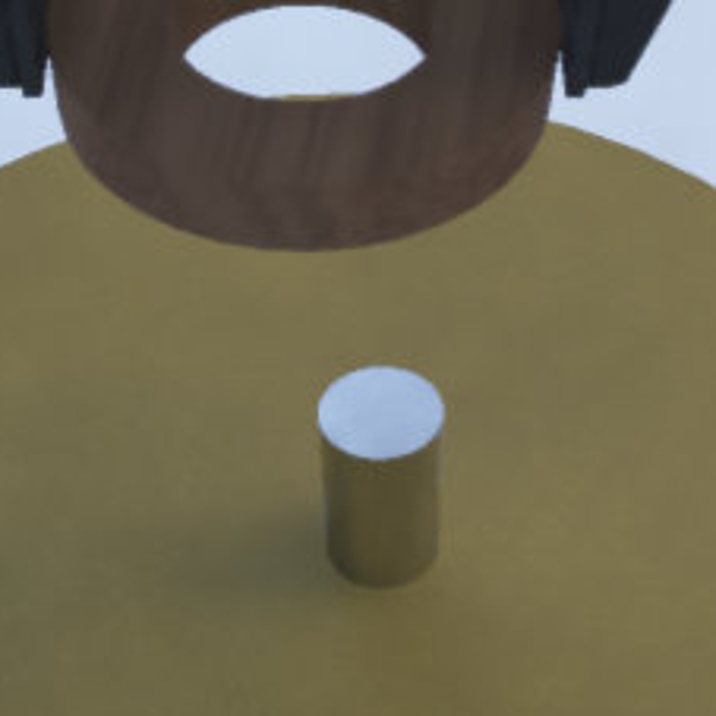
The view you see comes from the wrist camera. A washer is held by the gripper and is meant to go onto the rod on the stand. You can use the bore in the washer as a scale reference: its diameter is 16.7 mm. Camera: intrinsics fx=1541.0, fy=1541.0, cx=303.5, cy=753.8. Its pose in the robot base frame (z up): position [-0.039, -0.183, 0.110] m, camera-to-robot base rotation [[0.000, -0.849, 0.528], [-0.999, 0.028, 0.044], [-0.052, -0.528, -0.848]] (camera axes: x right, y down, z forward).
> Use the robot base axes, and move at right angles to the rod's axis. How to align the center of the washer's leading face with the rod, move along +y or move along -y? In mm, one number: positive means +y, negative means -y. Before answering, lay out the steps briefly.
Move right ≈ 4.6 mm, along [0.01, -1.00, 0.00]
Move to the far side ≈ 0.3 mm, along [1.00, 0.01, 0.00]
y: 4.6 × -1.0 + 0.3 × 0.01 = -4.6 mm
Answer: -4.6
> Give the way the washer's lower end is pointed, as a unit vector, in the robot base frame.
[0.02, 0.05, -1.00]
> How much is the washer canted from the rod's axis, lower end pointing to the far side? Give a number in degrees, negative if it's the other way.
1
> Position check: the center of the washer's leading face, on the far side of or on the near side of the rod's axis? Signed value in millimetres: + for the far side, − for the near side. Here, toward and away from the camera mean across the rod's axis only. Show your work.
Lower end at [303, 85], rod at [380, 412]
Gap along the axis ≈ 29.8 mm
Pushed straight on, it lands at [323, 417]
Its miss has a component of 2.8 px to the near side
Scale that way ≈ 9.13 px/mm
Offset = 2.8 / 9.13 = 0.3 mm
Answer: -0.3
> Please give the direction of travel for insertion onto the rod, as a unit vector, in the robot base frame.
[0.00, 0.00, -1.00]
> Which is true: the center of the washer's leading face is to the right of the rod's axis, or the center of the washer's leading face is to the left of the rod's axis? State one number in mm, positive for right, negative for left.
-4.6
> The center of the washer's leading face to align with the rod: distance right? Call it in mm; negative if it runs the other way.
4.6
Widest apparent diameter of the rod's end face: 124 px
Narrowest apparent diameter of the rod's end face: 91 px
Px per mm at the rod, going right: 12.5
